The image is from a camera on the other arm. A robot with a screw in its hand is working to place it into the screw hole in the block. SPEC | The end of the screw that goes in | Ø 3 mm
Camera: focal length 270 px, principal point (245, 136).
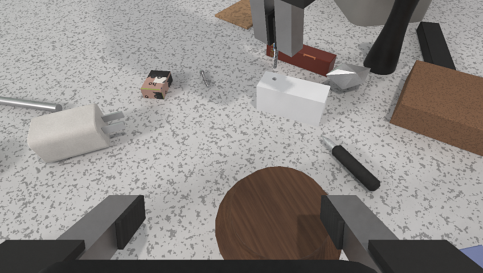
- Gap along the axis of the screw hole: 11.0 mm
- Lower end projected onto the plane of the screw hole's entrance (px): (273, 79)
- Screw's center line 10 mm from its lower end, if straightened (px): (275, 56)
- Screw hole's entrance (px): (274, 78)
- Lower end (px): (274, 67)
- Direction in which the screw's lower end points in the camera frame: [0.00, 0.62, 0.78]
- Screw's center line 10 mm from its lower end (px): (275, 56)
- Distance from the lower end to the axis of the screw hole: 0.8 mm
